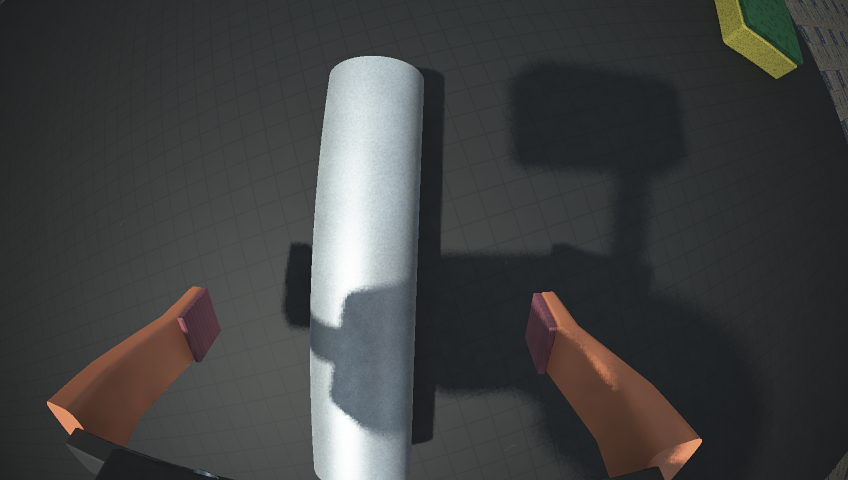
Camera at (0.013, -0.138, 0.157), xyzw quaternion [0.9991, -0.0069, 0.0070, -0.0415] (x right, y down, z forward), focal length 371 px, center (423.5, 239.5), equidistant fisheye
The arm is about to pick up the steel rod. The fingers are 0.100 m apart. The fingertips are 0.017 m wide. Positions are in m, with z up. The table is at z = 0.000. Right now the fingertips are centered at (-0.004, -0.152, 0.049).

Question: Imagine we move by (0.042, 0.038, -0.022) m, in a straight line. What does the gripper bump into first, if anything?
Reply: The steel rod
